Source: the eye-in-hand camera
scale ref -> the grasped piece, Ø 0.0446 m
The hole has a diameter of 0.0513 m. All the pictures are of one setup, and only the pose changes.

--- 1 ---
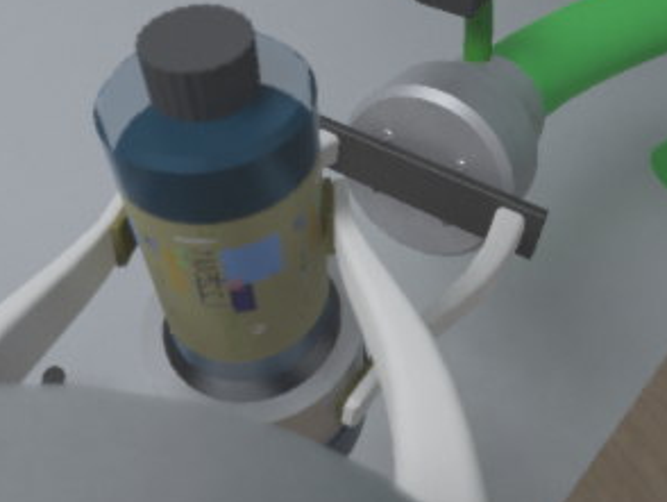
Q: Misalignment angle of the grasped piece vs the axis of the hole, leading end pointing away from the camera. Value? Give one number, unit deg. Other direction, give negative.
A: 0
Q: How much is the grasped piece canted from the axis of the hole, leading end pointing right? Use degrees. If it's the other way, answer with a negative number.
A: 0
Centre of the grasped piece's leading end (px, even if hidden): (251, 310)

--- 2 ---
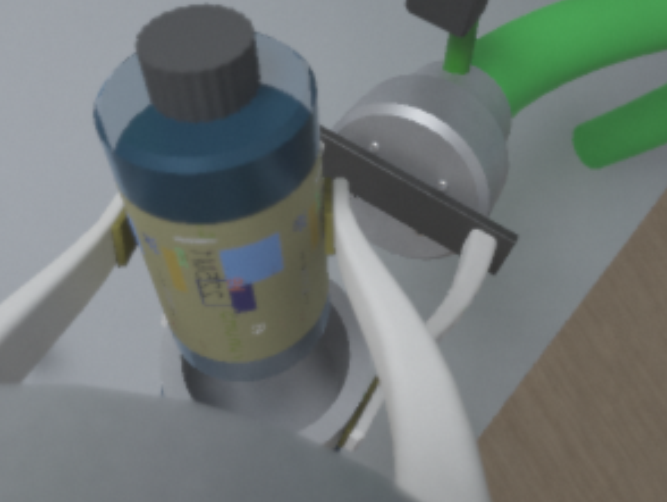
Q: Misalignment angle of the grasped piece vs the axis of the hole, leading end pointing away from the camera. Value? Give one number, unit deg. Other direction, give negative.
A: -7
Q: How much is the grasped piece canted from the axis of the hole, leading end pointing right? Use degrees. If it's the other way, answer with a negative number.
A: 9
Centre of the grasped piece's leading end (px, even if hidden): (251, 310)

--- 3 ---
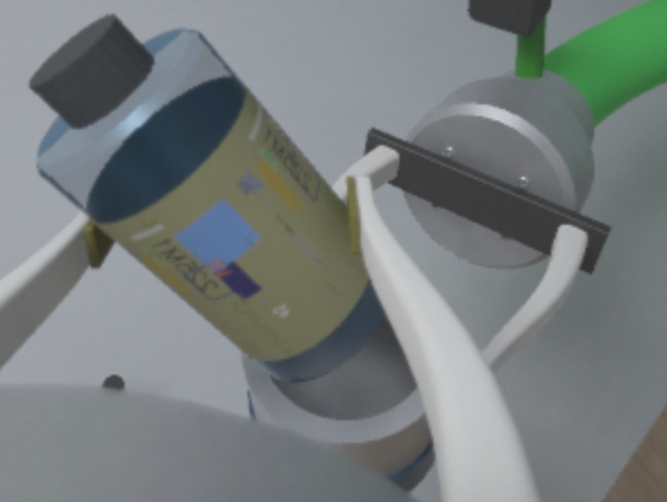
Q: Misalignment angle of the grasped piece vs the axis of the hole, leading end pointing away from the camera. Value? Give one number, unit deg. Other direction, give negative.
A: -10
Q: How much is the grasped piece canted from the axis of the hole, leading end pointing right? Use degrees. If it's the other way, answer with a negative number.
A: 31
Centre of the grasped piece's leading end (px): (326, 309)
